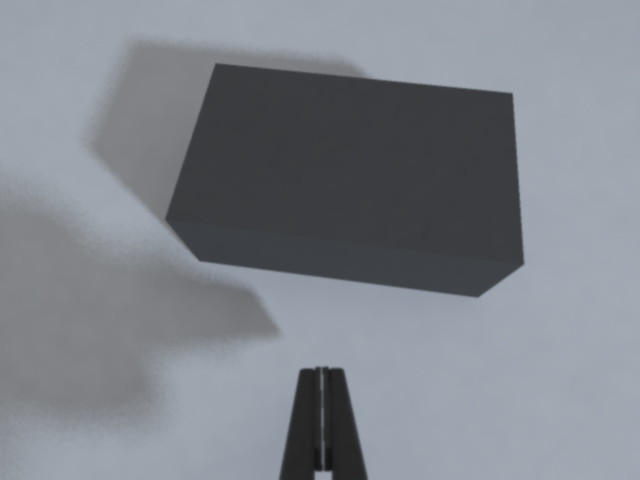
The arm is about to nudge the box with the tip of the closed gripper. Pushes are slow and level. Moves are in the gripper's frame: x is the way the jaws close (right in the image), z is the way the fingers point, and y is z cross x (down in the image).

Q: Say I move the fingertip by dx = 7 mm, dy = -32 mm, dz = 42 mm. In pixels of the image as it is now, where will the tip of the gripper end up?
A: (342, 207)

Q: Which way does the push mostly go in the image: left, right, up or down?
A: up

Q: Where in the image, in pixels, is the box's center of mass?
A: (347, 181)

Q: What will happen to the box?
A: It slides along with almost no turn.

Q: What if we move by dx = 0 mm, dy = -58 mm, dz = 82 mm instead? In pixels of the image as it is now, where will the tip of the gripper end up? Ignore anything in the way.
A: (317, 102)
